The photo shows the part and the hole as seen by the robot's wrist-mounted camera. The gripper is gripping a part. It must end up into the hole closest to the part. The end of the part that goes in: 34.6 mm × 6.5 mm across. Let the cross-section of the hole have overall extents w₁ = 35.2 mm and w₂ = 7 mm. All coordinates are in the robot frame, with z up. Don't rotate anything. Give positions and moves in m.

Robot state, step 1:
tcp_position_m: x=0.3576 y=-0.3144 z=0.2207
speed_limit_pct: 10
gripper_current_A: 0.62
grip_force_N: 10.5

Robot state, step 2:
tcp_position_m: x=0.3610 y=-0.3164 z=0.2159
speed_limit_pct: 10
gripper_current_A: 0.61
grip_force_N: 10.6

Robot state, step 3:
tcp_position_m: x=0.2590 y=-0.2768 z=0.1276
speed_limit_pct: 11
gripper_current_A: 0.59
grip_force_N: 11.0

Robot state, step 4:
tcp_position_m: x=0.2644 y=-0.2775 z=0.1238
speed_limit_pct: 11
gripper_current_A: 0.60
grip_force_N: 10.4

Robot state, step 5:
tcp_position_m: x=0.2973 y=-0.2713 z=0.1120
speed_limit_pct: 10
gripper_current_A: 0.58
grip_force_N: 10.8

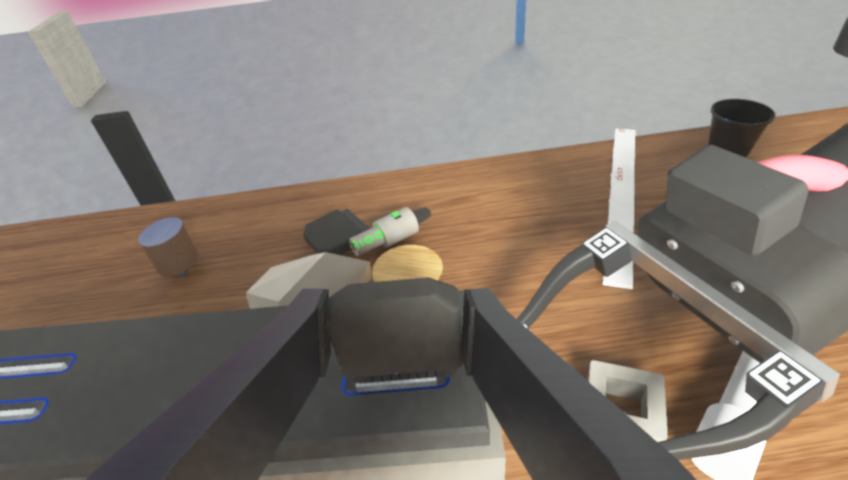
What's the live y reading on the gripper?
-0.2713 m
